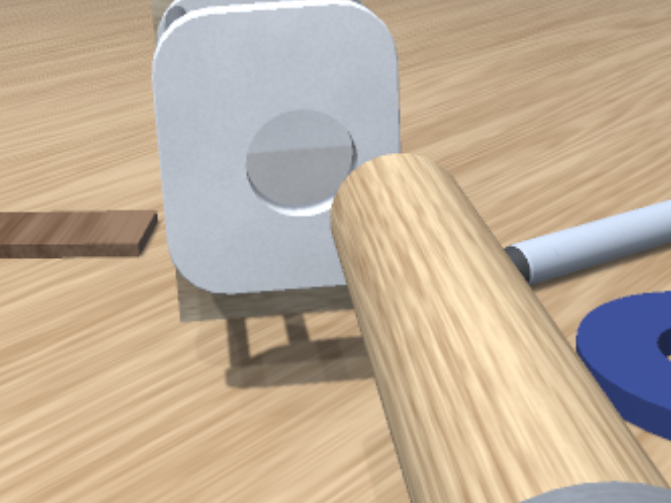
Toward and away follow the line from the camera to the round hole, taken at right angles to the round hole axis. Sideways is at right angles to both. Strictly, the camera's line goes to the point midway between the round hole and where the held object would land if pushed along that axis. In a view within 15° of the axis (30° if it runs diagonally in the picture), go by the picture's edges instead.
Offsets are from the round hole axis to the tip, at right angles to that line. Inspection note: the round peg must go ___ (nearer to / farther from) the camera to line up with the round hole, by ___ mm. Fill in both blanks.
Farther from, 3 mm
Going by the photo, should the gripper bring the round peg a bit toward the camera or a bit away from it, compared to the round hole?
A bit away from the camera, 3 mm.
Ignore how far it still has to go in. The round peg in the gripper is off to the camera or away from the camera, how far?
To the camera, 3 mm.
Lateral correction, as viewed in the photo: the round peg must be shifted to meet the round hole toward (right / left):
Left
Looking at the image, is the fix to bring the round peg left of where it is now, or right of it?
The fix is to bring it left.
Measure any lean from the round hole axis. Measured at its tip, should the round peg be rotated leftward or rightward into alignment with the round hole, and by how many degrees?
Leftward, 2°
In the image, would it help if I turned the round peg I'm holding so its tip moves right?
No
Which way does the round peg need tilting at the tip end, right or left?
Left
